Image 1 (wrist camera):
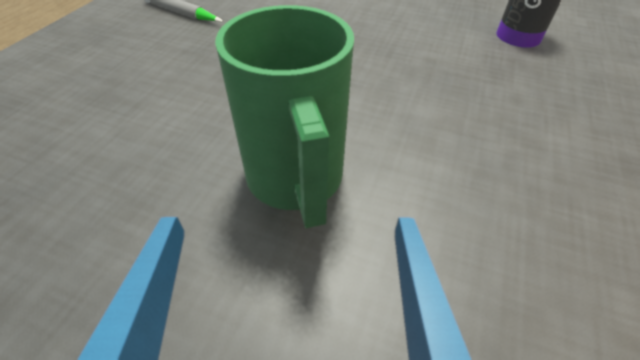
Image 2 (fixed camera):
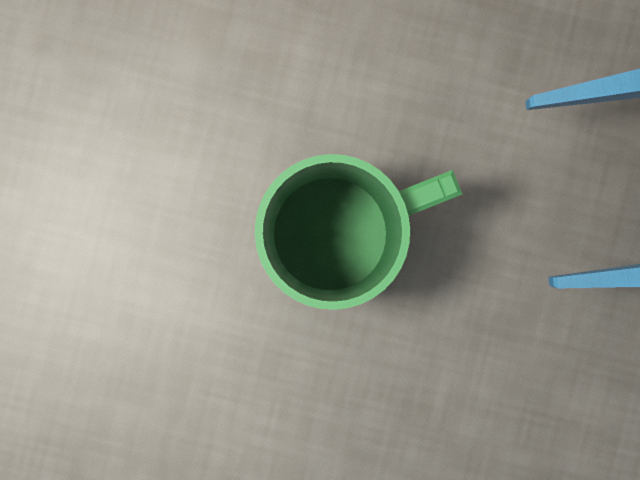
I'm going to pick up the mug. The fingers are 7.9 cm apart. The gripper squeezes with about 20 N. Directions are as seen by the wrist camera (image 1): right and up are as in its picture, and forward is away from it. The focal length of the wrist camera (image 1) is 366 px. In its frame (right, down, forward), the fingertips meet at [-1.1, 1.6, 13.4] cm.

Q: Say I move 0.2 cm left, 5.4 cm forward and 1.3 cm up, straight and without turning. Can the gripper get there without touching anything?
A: Yes

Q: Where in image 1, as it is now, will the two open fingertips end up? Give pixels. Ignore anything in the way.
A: [217, 184] and [370, 185]

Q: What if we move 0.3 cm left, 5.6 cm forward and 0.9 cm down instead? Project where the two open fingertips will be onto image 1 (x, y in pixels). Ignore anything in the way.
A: [215, 227] and [367, 227]

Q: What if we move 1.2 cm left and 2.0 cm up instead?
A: [148, 169] and [364, 170]
